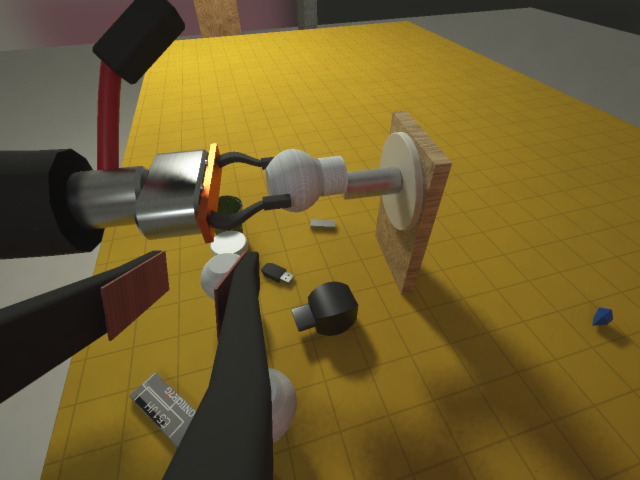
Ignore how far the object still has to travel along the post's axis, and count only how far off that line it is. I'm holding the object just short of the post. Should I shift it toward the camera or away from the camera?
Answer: I should shift it away from the camera.

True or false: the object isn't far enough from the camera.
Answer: True

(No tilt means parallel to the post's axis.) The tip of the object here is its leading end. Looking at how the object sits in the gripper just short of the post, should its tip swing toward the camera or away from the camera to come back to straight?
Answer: Its tip should swing 7° toward the camera.

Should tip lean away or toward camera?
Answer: toward

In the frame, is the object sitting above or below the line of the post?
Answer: Above

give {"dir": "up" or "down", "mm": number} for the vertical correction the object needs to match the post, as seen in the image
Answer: {"dir": "down", "mm": 9.9}
